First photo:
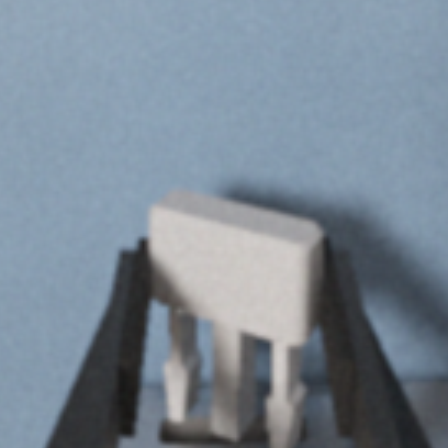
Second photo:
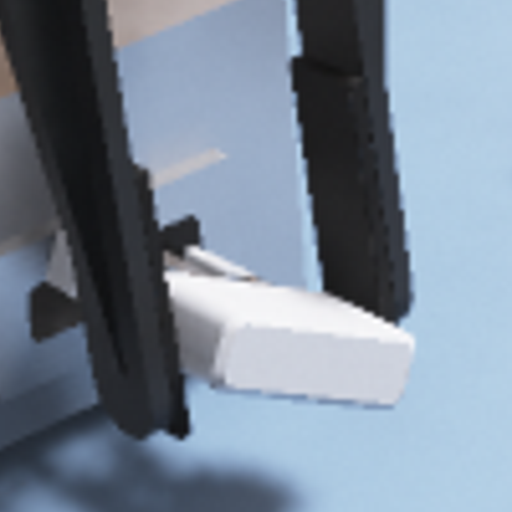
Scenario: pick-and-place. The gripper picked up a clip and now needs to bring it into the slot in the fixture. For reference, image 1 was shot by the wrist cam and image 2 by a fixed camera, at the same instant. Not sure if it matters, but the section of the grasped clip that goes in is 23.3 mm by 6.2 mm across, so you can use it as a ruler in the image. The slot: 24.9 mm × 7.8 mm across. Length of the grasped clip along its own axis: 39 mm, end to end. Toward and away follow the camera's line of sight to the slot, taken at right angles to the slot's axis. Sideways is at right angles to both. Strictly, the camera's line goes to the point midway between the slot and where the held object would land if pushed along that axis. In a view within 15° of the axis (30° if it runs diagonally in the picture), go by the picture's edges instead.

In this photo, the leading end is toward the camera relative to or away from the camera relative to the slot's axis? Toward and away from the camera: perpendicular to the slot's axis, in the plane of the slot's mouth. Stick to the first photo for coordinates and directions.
Toward

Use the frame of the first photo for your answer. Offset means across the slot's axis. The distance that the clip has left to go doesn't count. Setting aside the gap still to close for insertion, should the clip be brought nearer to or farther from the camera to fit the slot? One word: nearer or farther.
farther

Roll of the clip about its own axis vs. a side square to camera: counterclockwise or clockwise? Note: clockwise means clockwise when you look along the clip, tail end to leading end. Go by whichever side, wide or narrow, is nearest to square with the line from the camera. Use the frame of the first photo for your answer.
Clockwise

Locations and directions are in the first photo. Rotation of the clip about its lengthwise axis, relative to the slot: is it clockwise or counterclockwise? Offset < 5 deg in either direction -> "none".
Clockwise

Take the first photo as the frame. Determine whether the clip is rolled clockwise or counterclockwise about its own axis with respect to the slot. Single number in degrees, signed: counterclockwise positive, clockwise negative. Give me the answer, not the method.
-28

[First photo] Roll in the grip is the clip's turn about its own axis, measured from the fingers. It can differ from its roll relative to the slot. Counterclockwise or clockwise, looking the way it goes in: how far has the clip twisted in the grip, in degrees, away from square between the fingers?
clockwise, 28 degrees

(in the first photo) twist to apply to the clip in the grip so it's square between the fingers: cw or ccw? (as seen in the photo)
ccw

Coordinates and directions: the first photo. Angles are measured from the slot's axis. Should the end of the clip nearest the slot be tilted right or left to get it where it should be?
right

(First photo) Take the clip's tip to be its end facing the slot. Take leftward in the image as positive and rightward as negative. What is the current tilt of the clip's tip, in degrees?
2°

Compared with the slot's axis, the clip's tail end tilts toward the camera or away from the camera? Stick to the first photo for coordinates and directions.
Toward
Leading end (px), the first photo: (233, 427)
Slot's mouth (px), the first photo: (233, 429)
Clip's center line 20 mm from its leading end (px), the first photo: (234, 320)
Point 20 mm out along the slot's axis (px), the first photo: (230, 317)
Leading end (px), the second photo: (124, 265)
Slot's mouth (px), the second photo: (116, 278)
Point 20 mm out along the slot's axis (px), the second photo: (220, 344)
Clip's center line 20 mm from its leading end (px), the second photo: (223, 315)
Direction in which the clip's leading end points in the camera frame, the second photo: [-0.62, -0.24, 0.75]
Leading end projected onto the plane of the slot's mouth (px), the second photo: (113, 258)
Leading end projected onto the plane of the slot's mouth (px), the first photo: (233, 439)

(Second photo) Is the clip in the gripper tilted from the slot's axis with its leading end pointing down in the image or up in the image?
Down
